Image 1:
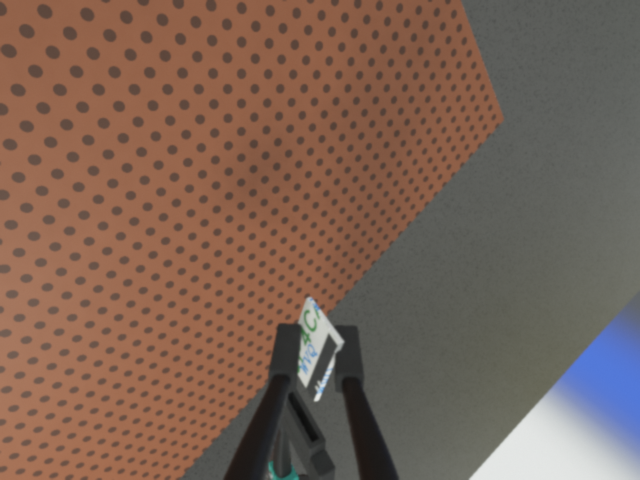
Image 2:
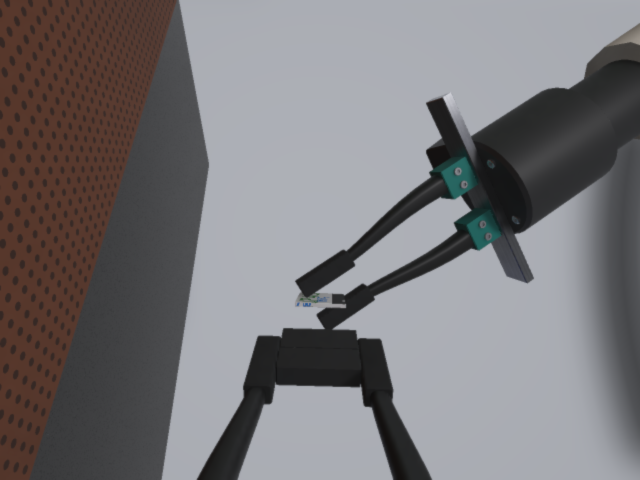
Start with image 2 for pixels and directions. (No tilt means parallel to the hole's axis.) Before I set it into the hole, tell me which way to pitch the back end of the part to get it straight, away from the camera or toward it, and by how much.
Toward the camera by 16°
